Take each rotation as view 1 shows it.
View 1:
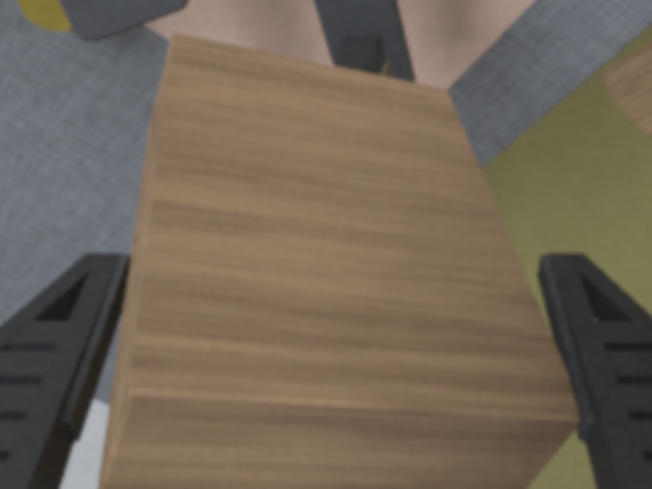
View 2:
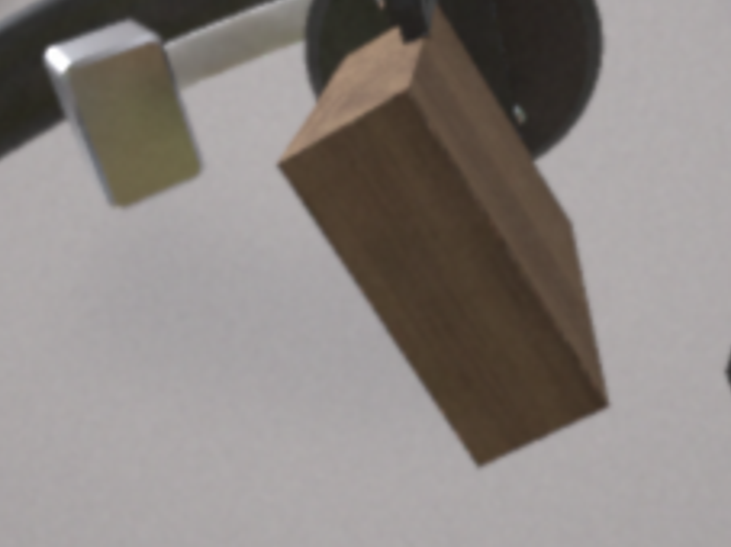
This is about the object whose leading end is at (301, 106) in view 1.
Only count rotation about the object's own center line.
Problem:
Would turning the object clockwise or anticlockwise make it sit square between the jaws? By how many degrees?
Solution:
Anticlockwise, 20°
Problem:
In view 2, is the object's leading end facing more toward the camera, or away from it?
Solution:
Toward
